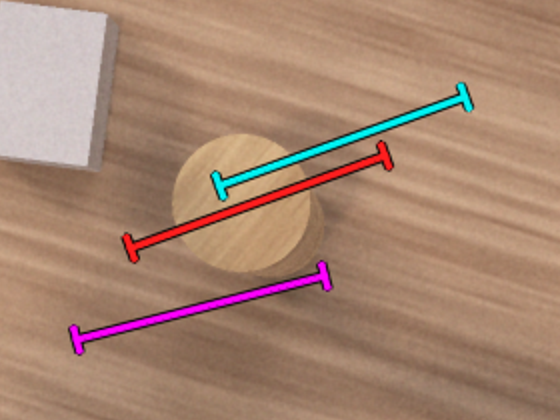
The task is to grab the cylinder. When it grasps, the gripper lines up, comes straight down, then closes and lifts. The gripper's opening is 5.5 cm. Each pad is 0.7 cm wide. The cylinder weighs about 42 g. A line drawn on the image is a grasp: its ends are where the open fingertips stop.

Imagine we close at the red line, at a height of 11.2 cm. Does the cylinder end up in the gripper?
Yes.
